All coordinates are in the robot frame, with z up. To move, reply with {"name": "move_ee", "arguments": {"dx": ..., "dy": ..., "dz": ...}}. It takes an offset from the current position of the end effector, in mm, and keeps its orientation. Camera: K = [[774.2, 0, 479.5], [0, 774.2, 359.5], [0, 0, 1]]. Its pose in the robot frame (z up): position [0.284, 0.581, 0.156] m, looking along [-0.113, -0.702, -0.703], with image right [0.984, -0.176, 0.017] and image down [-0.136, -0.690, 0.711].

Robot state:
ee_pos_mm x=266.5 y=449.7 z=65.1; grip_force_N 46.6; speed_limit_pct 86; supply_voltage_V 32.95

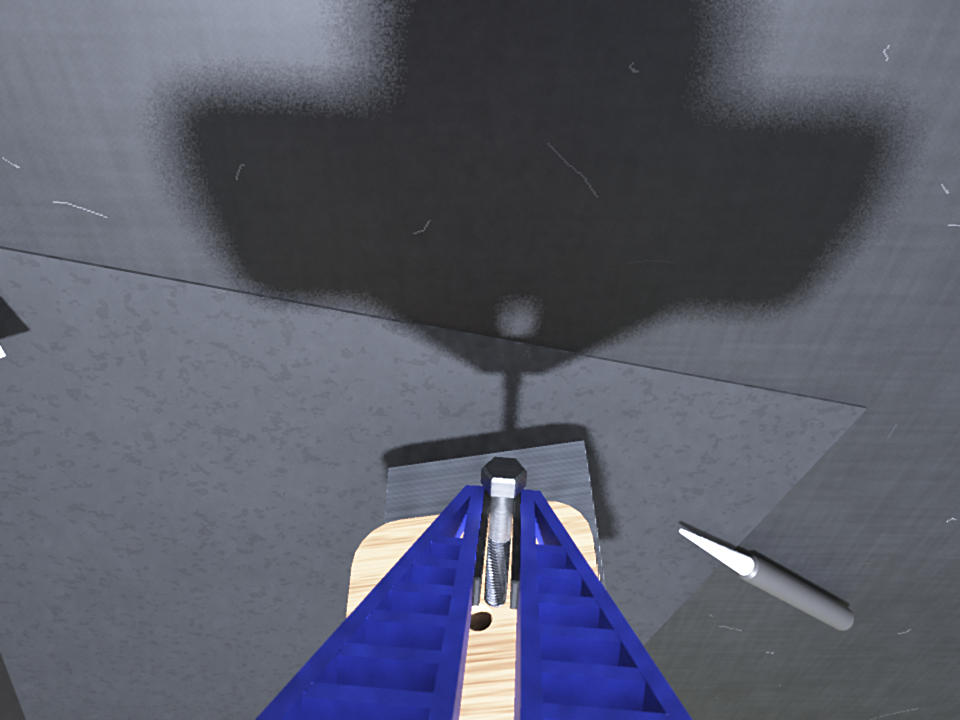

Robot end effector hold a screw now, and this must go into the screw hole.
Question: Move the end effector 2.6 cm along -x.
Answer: {"name": "move_ee", "arguments": {"dx": -26.0, "dy": 0.0, "dz": 0.0}}
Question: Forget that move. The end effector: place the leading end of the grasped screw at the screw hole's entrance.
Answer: {"name": "move_ee", "arguments": {"dx": -4.9, "dy": -7.8, "dz": 0.0}}
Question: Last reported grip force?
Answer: 46.6 N
